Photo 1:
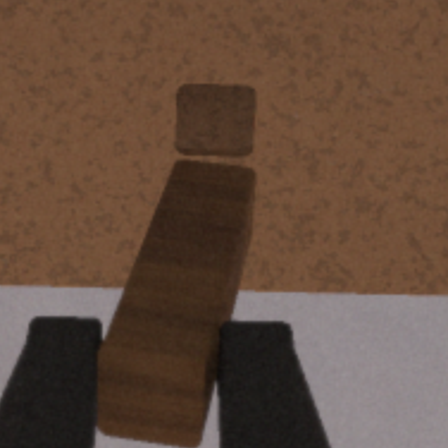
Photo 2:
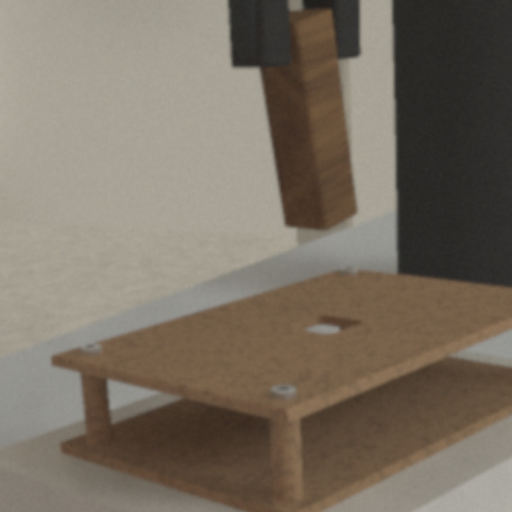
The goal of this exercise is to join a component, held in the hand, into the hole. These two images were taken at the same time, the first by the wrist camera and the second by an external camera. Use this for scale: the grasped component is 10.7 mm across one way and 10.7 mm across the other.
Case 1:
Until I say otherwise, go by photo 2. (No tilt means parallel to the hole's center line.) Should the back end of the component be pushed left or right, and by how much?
Right, 6°

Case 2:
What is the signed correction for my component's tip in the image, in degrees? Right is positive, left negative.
-6°

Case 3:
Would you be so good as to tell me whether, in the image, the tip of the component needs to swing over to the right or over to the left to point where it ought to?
It needs to swing 6° over to the left.

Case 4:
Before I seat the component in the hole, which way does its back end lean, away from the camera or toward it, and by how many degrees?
Toward the camera, by 9 degrees.

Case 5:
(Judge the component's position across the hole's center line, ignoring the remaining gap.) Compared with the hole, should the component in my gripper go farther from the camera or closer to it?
It should go farther from the camera.
